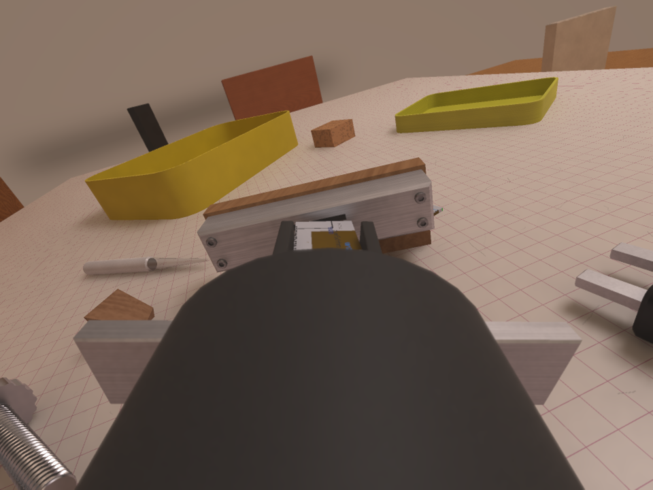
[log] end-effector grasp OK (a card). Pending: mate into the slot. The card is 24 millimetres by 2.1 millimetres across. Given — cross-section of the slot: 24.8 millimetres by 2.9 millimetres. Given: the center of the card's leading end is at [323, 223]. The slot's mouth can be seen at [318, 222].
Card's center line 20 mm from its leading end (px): [326, 243]
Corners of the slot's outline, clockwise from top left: [290, 225], [345, 213], [346, 219], [292, 231]
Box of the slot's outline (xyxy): [290, 213, 346, 231]
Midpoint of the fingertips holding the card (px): [327, 237]
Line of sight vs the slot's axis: 27 deg
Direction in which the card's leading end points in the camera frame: [-0.06, -0.43, 0.90]
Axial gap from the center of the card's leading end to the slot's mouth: 2.9 mm
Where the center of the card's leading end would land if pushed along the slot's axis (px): [323, 220]
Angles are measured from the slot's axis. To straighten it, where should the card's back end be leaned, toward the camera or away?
It should be leaned away from the camera.
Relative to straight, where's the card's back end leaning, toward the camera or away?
It's leaning toward the camera.
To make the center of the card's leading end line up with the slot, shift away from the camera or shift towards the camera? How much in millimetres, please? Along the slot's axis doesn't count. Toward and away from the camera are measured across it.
Away, 1.1 mm
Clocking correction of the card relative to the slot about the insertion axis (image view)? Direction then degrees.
CCW 14 deg
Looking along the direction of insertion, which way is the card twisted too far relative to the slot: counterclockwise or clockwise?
clockwise
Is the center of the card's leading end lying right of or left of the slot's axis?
Right
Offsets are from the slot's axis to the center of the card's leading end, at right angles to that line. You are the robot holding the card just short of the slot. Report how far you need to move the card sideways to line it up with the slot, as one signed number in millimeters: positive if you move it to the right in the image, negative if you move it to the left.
-2.3 mm
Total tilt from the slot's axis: 6 deg
